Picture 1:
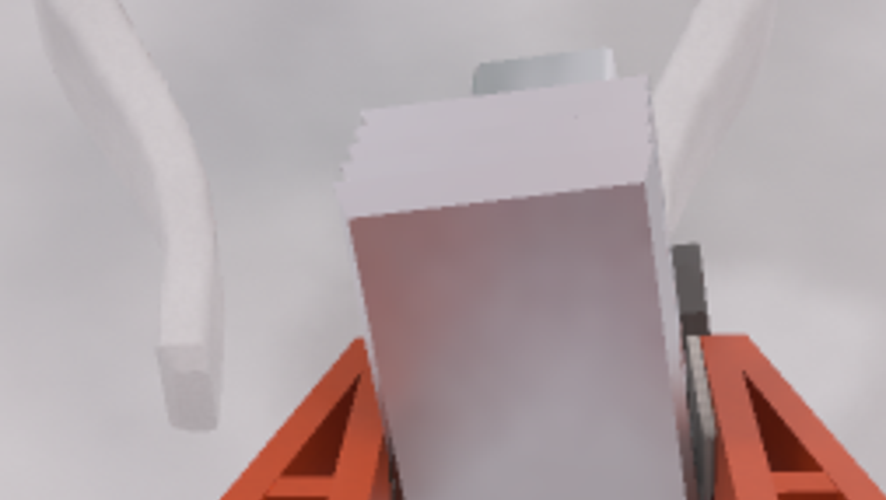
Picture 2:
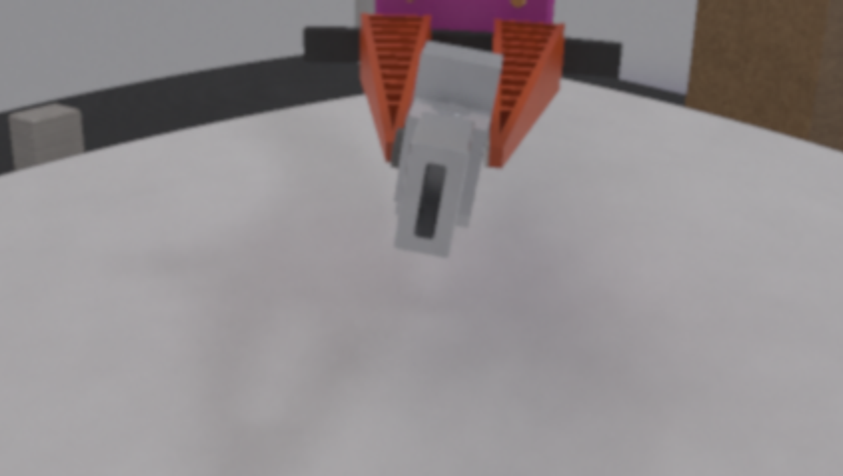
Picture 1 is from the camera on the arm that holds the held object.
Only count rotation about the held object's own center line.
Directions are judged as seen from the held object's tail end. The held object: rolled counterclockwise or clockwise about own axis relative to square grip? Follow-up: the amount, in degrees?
Counterclockwise, 8°
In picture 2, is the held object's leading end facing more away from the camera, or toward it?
Toward
